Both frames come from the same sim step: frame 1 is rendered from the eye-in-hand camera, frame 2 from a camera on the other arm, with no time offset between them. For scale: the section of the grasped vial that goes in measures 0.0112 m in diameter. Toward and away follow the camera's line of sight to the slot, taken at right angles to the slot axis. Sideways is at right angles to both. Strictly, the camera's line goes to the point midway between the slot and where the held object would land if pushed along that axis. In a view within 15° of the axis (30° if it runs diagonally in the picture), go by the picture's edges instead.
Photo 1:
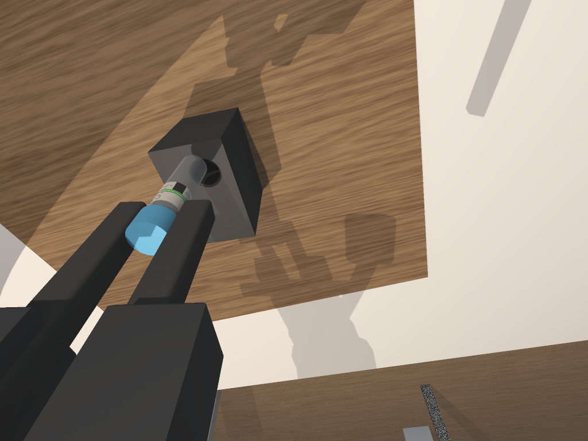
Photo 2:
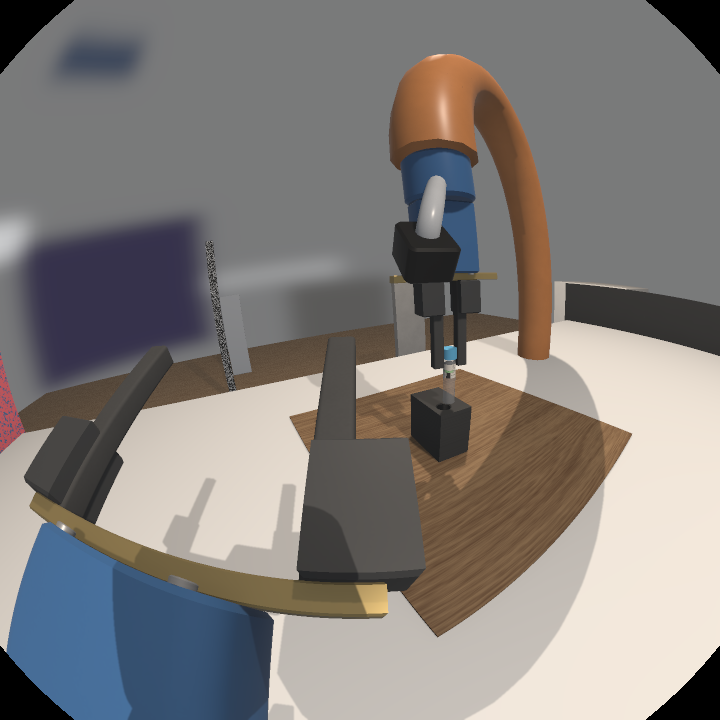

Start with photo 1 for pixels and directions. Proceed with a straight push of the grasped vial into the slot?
Not yet. Move the grasped vial 5.8 mm right and 5.8 mm away from the camera. Then guide it straight in.

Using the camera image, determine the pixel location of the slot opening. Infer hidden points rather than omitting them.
(205, 173)

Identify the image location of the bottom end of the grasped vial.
(194, 165)

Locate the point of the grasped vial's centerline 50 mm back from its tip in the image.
(150, 236)

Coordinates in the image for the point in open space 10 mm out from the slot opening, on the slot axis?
(200, 183)

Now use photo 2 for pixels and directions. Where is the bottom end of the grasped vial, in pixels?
(448, 401)

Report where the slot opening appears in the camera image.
(443, 406)

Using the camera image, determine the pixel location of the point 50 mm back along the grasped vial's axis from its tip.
(449, 349)

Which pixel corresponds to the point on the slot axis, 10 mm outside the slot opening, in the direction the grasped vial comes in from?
(443, 397)

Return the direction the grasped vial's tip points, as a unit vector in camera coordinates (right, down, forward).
[0.09, 0.96, 0.28]

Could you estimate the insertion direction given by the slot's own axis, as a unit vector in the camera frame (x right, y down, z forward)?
[0.09, 0.96, 0.28]

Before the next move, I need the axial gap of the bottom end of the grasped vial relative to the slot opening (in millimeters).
8.2 mm

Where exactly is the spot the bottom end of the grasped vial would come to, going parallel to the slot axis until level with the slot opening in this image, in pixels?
(448, 409)

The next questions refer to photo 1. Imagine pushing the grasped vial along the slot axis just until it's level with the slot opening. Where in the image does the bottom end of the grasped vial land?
(199, 158)
